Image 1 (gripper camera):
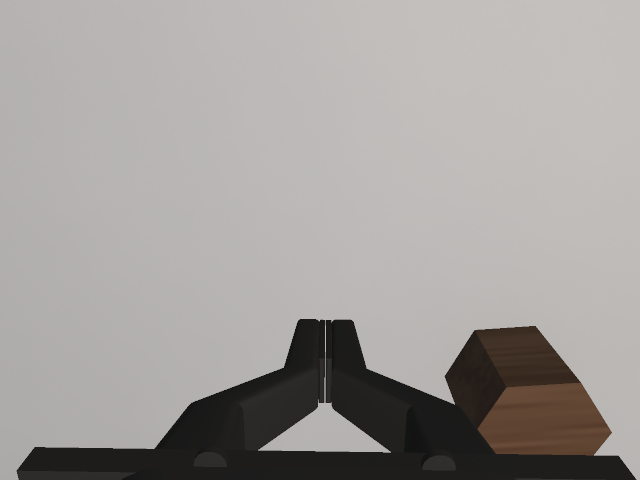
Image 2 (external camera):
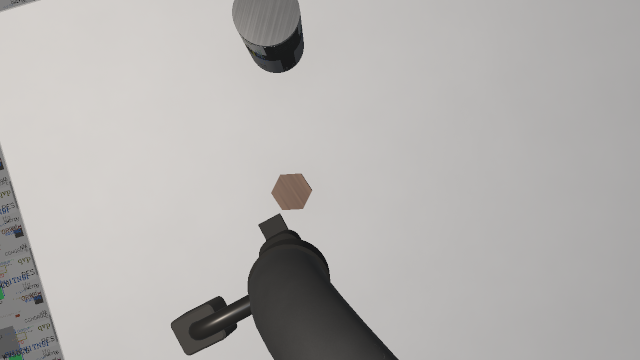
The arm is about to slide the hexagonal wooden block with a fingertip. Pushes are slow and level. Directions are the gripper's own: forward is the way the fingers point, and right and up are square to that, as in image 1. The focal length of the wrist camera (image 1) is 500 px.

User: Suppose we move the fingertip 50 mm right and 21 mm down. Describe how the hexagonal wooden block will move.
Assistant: It slides along with almost no turn.

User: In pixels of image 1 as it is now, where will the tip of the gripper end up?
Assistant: (501, 408)

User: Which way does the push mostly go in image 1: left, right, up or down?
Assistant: right

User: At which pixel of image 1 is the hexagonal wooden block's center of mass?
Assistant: (519, 401)

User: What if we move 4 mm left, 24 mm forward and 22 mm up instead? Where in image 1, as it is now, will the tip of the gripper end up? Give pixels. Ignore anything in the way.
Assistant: (312, 233)
